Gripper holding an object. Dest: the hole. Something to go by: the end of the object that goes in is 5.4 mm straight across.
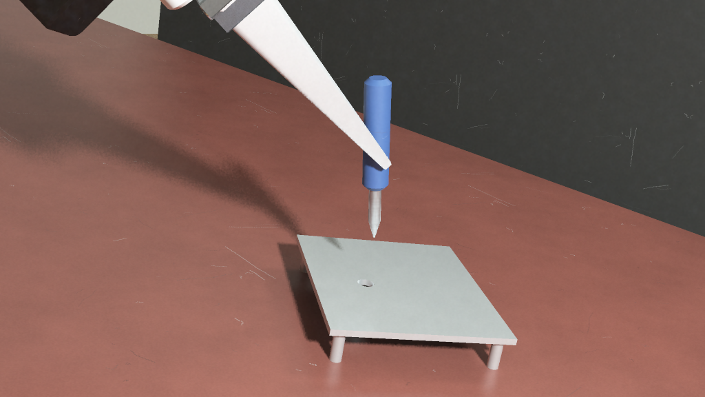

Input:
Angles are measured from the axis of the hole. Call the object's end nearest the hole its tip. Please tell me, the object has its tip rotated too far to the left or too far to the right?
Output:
Too far to the right.
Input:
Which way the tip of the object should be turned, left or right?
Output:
It should be turned to the left.
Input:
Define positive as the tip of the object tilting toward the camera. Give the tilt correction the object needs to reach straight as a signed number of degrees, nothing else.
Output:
5.3
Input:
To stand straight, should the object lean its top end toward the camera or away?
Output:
away
